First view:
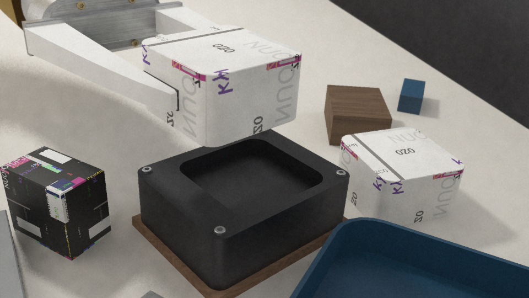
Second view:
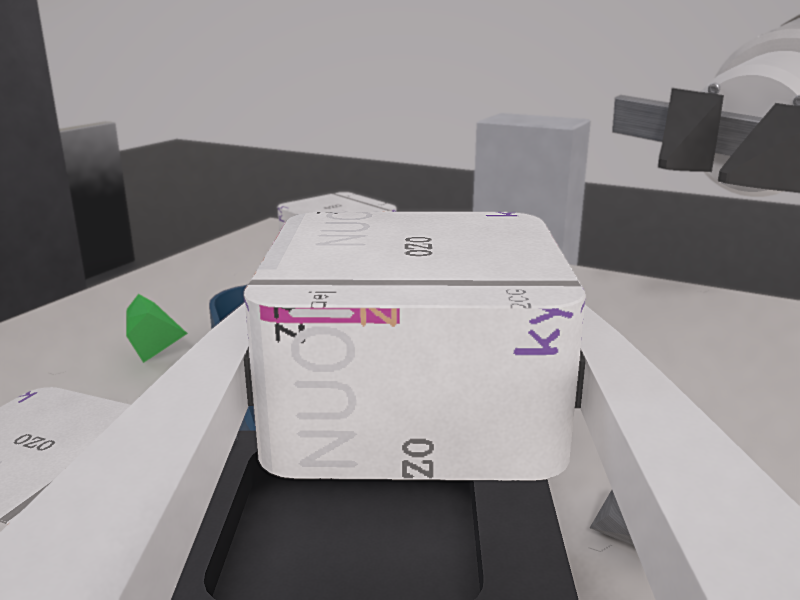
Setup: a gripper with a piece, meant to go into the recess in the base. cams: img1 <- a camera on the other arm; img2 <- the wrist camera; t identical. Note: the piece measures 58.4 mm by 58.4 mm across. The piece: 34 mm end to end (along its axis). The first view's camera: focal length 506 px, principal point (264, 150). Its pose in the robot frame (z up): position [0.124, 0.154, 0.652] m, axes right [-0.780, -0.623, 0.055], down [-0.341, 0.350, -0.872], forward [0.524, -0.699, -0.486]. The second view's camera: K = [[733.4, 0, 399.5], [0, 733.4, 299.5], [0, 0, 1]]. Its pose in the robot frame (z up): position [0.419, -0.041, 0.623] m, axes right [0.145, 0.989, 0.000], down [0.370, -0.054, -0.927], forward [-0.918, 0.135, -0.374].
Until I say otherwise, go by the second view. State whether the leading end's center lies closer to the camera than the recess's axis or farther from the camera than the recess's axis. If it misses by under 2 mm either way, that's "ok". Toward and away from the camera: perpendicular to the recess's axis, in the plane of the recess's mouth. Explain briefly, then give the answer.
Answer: The second view: leading end at (413, 399), recess at (352, 512)
The first view: leading end at (220, 111), recess at (251, 172)
Let g be the gap along the axis, d the offset away from the second view's camera, and s the offset to the right in the second view
s ≈ 14.3 mm
In the second view it looks 22.9 mm out along the axis: 0.79 g + 0.62 d - 0.03 s = 22.9
In the first view it looks 29.8 mm out along the axis: 0.85 g - 0.37 d - 0.37 s = 29.8
Solving: g = 37.1 mm, d = -9.6 mm
Answer: Closer
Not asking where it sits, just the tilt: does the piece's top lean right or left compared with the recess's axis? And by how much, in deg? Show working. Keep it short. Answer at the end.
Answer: Leading end at (413, 399)
30 mm back along its center line: (414, 268)
If it were straight, that would be at (414, 268)
The difference has a component of 0.4 px left
At about 4.98 px/mm, that's 0.4 / 4.98 = 0.1 mm
Its top leans asin(0.1 / 30) = 0° that way
Answer: 0°
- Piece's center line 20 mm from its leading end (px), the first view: (221, 74)
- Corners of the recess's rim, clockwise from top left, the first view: (172, 165), (257, 135), (330, 178), (243, 220)
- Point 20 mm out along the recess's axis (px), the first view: (252, 140)
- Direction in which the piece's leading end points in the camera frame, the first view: [-0.06, 0.87, 0.48]
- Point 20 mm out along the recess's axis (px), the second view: (350, 443)
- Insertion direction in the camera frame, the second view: [0.00, 0.93, 0.37]
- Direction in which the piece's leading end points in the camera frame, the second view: [0.00, 0.93, 0.37]
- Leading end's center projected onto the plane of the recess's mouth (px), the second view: (412, 537)
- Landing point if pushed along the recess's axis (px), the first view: (219, 174)
